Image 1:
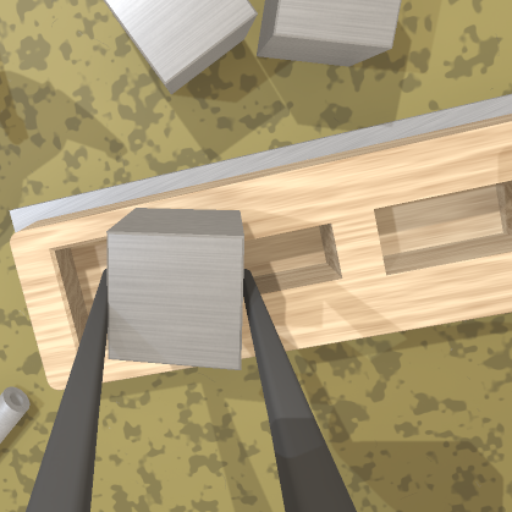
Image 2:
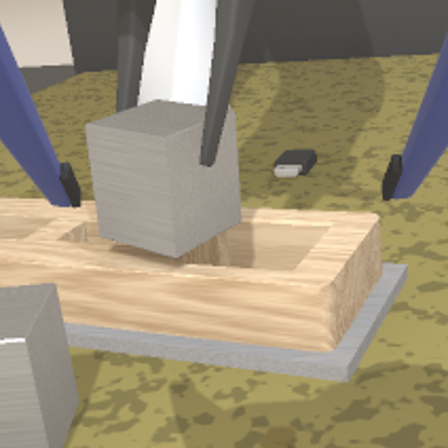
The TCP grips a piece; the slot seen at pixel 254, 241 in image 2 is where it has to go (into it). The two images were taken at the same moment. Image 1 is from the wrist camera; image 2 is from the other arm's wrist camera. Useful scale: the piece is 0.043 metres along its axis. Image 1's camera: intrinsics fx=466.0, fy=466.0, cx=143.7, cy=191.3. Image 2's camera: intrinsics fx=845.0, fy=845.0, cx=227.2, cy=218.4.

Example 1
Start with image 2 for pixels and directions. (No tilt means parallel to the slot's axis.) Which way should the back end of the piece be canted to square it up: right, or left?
It should be canted left.

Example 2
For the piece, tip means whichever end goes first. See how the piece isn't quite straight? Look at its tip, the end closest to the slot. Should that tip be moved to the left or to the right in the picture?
Right

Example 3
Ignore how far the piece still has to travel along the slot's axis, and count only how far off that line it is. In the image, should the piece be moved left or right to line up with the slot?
Right

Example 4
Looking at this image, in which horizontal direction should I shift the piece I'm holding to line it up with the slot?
To the right.

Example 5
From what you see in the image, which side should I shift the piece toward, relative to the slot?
The right

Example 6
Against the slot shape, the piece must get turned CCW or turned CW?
CCW

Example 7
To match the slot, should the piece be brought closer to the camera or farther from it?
Closer

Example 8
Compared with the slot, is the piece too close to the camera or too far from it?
Too far

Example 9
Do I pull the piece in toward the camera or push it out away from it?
Pull it in toward the camera, 4.6 mm.

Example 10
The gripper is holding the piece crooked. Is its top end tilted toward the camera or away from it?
toward

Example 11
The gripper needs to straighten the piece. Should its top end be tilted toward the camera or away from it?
away
